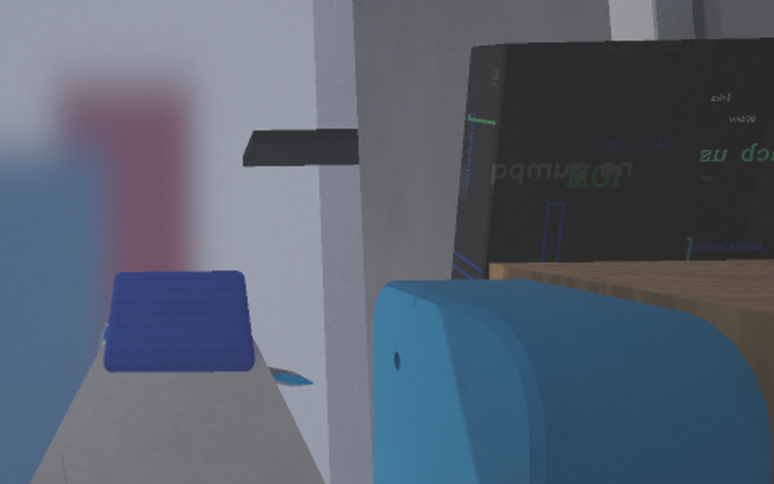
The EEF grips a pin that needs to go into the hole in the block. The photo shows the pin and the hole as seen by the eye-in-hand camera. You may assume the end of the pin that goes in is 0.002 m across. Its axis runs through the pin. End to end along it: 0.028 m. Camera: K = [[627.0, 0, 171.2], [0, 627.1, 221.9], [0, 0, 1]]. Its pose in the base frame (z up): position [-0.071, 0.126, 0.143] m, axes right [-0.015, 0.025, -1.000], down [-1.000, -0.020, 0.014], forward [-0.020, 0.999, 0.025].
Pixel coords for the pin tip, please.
(313, 383)

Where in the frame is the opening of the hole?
(397, 360)

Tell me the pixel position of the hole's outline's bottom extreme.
(398, 370)

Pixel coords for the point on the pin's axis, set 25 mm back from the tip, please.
(127, 346)

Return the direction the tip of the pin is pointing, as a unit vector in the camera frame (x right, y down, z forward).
[0.96, 0.23, 0.16]

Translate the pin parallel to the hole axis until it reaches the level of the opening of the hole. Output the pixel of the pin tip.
(401, 382)

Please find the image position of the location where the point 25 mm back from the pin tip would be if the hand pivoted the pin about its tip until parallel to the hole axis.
(122, 384)

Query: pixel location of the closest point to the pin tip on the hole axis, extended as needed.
(310, 361)

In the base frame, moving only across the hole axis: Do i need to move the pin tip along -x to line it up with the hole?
no

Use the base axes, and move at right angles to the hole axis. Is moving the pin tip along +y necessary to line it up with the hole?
yes

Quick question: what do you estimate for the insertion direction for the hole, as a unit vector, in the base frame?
[0.00, 0.00, -1.00]

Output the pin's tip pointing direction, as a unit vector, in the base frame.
[-0.24, 0.18, -0.95]

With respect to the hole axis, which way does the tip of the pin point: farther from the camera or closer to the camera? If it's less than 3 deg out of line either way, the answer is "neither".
farther

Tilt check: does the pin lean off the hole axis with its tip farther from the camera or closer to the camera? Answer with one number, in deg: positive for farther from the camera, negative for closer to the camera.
14.0

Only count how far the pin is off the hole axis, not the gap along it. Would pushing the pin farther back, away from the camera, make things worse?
No

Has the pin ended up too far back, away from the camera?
No
